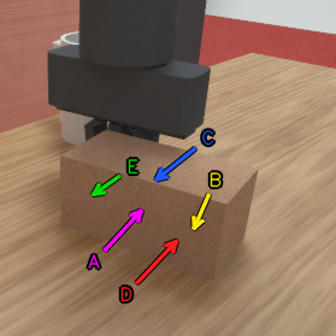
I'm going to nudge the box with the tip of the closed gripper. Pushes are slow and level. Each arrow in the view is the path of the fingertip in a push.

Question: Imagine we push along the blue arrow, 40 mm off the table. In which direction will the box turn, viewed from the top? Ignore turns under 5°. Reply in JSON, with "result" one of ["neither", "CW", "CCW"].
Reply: {"result": "neither"}
